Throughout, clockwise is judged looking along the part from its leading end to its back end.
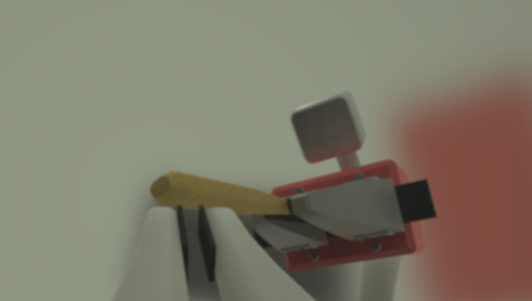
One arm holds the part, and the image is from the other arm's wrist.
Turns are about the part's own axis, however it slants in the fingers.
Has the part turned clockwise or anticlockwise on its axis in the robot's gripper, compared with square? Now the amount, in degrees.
21° anticlockwise
